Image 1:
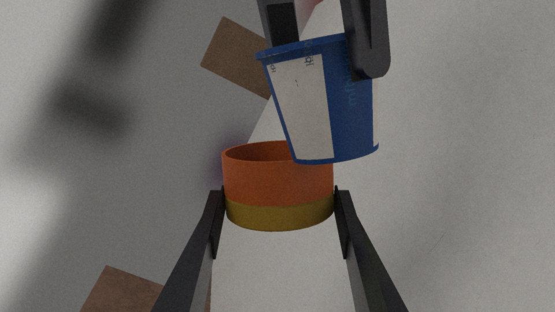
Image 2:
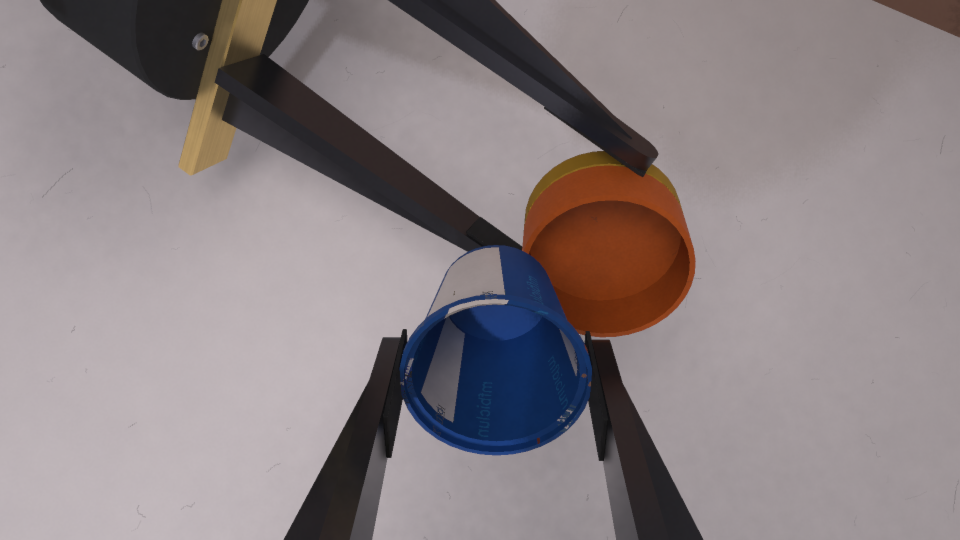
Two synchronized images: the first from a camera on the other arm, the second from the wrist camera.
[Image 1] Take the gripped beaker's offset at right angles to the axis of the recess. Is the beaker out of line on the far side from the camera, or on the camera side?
On the camera side, 20 mm.
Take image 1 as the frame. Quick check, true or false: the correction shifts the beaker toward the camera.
False
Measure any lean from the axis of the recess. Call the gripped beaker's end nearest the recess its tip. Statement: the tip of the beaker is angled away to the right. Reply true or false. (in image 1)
true
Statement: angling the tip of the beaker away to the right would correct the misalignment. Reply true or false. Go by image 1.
false
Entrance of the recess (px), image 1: (277, 149)
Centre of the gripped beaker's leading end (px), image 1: (334, 152)
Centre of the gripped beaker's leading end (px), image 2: (496, 295)
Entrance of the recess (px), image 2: (606, 271)
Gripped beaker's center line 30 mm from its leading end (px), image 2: (495, 361)
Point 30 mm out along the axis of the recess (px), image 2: (614, 347)
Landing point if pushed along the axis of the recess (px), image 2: (496, 290)
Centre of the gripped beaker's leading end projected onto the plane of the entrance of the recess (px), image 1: (335, 158)
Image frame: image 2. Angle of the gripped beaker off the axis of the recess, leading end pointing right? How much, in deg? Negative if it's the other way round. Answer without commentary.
-4
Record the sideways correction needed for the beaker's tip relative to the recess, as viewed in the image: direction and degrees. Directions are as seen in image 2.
Right, 4°
